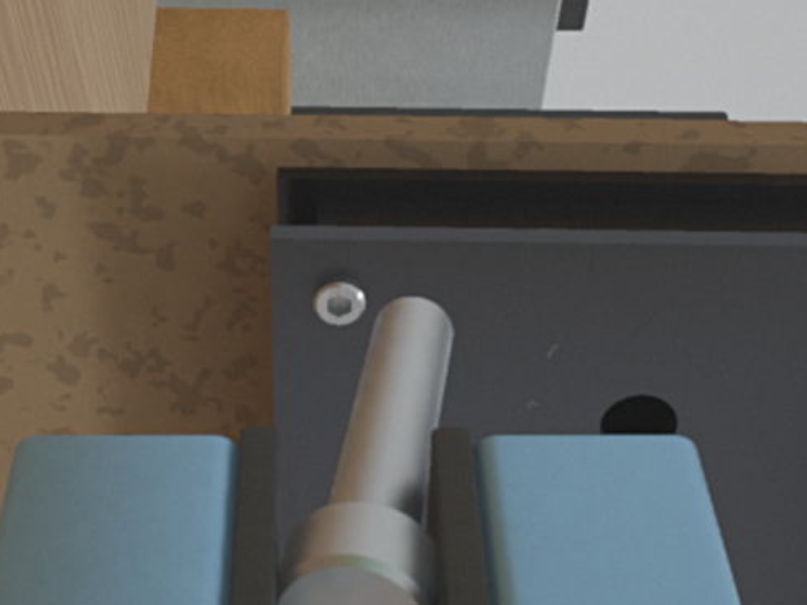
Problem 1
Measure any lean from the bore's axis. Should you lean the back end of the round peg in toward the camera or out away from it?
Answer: away
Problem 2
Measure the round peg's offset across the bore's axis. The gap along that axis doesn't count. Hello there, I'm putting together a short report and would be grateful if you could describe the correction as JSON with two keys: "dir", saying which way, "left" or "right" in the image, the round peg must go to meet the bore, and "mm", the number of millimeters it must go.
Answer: {"dir": "right", "mm": 17}
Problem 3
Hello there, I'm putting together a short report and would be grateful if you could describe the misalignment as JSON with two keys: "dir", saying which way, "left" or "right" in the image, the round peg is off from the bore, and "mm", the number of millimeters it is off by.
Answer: {"dir": "left", "mm": 17}
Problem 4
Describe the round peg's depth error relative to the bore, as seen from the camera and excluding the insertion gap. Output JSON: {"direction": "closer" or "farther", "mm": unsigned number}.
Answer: {"direction": "closer", "mm": 20}
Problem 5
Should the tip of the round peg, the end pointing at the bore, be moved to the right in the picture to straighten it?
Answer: No
